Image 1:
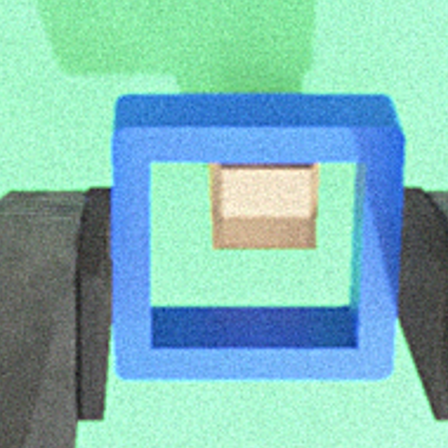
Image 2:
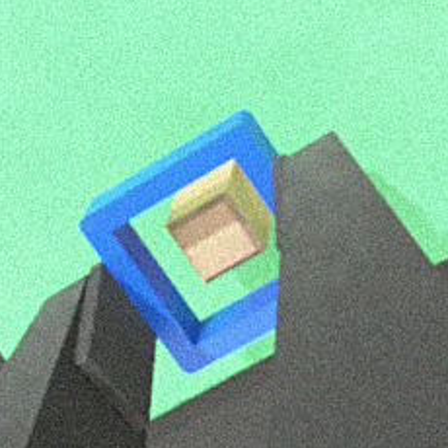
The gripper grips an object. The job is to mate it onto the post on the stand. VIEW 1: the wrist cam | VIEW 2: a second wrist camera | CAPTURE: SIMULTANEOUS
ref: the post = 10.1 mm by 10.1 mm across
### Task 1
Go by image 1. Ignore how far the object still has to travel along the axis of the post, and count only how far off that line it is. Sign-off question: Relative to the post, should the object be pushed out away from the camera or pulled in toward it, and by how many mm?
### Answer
In toward the camera, 0.6 mm
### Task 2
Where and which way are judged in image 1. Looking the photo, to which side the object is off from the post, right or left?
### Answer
Left
